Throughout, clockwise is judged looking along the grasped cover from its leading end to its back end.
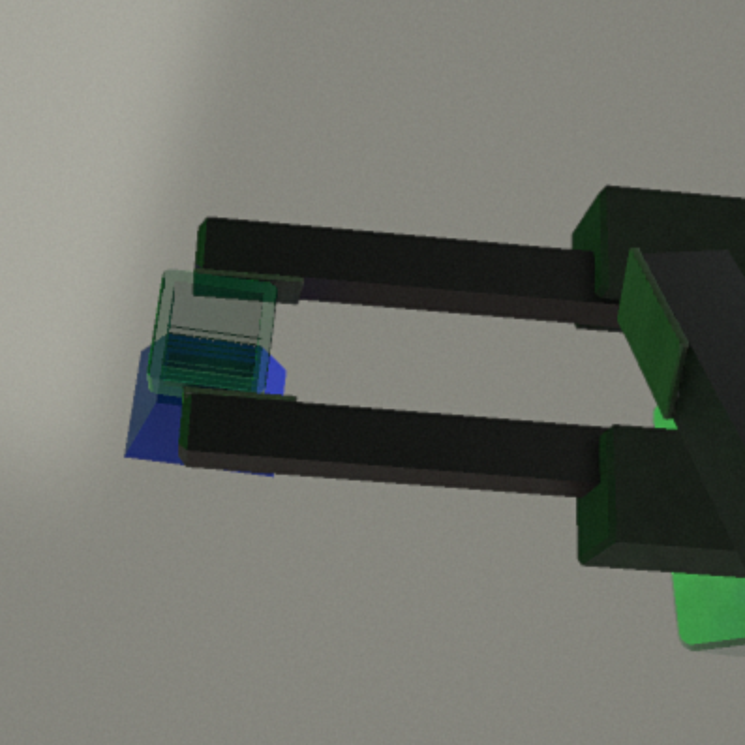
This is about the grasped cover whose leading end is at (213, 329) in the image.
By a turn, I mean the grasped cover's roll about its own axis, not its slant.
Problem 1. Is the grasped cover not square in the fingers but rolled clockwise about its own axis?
yes
